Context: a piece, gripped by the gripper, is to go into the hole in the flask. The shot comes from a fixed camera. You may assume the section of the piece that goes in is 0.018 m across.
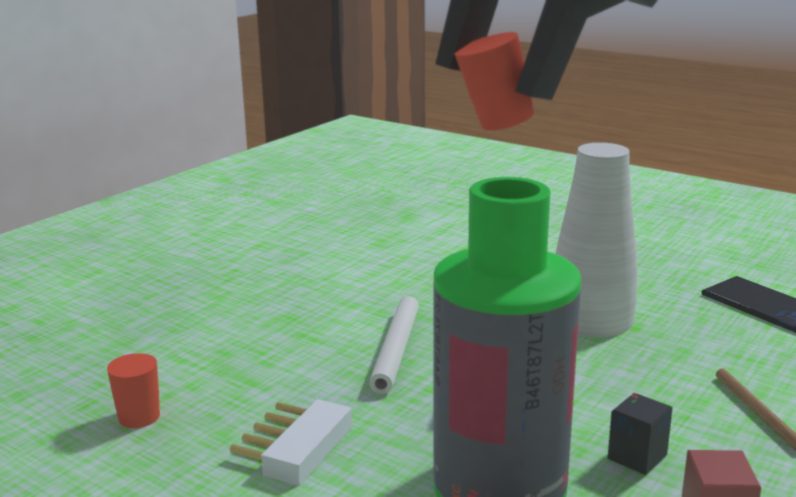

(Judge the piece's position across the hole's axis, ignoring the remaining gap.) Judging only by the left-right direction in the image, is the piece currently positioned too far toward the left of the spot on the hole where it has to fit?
Yes
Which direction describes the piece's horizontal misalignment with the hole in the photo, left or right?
Left
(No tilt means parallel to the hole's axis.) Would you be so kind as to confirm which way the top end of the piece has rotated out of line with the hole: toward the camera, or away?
Toward
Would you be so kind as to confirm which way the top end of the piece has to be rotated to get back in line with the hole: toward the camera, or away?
Away
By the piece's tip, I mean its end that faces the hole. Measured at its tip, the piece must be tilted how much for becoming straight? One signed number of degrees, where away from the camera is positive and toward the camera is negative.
-2°
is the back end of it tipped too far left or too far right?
left
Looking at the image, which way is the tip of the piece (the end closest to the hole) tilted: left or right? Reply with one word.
right
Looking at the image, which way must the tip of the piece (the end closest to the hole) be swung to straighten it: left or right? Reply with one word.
left
